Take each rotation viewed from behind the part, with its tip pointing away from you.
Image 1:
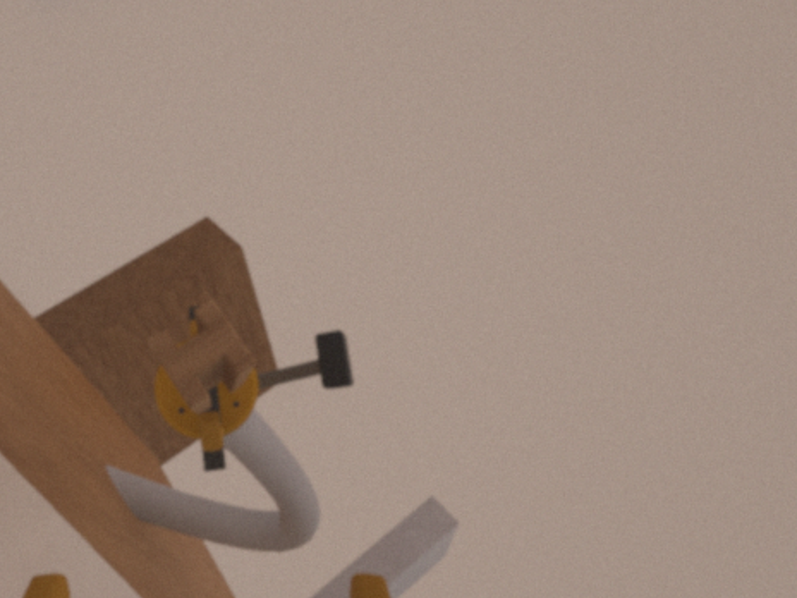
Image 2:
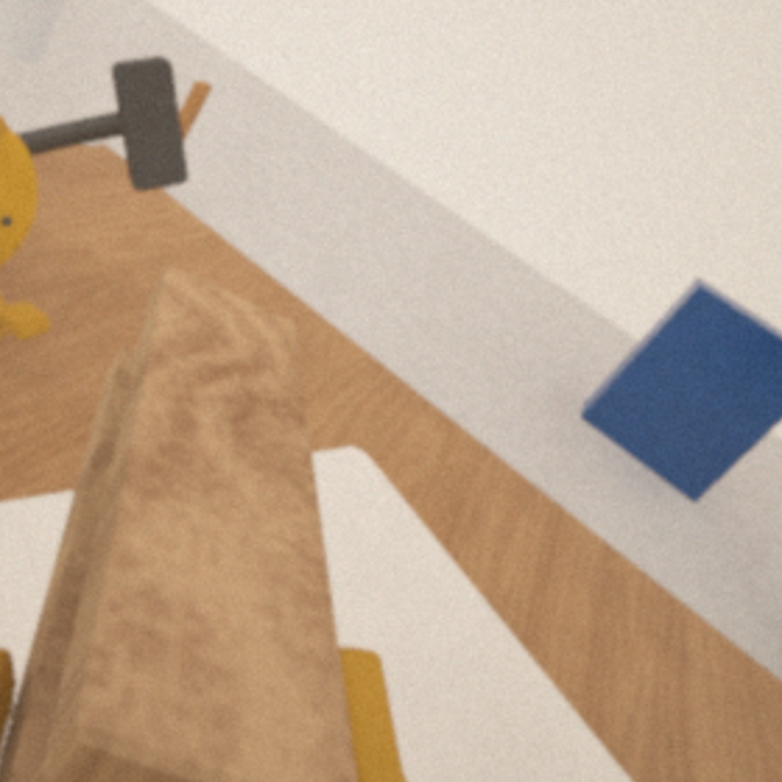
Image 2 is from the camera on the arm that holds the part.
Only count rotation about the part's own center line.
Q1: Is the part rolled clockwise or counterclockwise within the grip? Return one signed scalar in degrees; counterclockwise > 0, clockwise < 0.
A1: -28
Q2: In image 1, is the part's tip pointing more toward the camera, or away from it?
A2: toward
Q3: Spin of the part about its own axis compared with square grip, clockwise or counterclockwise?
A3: clockwise
